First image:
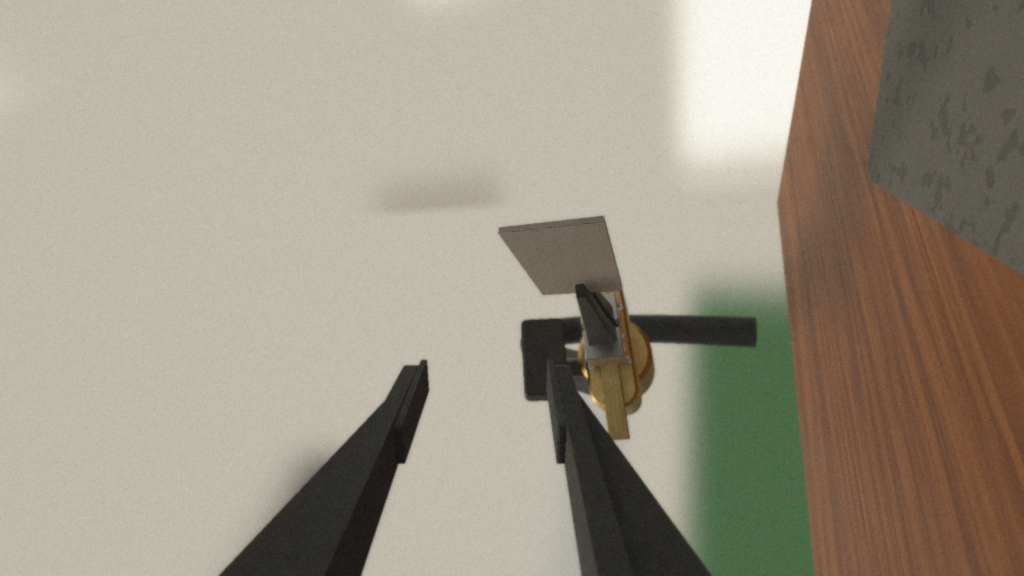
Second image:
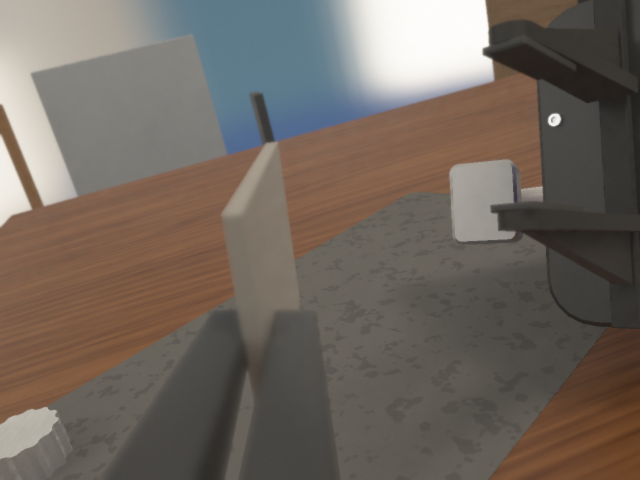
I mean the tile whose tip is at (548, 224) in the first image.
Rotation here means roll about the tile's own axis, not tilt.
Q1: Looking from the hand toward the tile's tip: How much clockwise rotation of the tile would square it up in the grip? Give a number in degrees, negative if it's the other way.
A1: 7

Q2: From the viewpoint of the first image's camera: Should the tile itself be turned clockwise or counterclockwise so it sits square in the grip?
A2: Counterclockwise

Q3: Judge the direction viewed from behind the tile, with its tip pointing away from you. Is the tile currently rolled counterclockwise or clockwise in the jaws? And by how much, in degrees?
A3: Counterclockwise, 7°
